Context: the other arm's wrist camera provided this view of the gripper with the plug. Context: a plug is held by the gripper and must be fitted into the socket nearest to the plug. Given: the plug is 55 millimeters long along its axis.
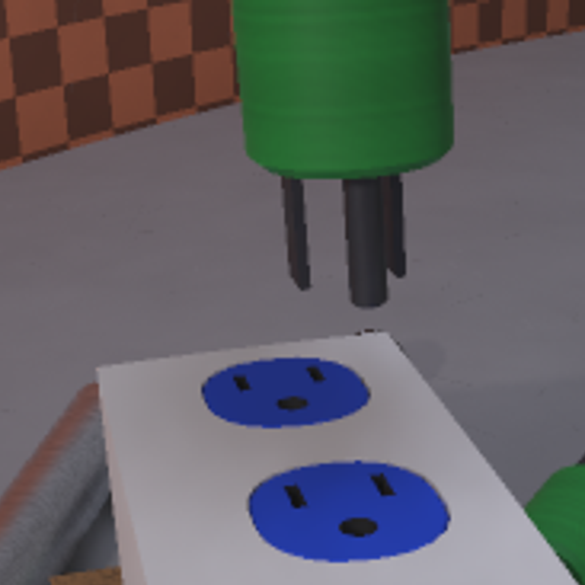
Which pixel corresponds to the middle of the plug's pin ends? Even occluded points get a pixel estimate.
(357, 289)
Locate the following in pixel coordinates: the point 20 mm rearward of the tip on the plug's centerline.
(347, 139)
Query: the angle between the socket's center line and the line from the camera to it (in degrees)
61
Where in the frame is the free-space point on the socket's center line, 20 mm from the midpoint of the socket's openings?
(345, 375)
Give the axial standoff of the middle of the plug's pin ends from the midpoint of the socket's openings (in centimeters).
3.20
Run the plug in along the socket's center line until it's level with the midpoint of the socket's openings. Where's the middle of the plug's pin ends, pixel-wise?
(360, 505)
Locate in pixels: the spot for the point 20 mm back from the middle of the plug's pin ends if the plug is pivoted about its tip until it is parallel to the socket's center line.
(354, 139)
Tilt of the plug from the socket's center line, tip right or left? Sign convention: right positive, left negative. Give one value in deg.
2
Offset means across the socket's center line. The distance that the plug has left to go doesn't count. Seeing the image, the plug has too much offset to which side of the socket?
The right
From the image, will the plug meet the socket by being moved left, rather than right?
Yes
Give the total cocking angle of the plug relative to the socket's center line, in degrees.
2
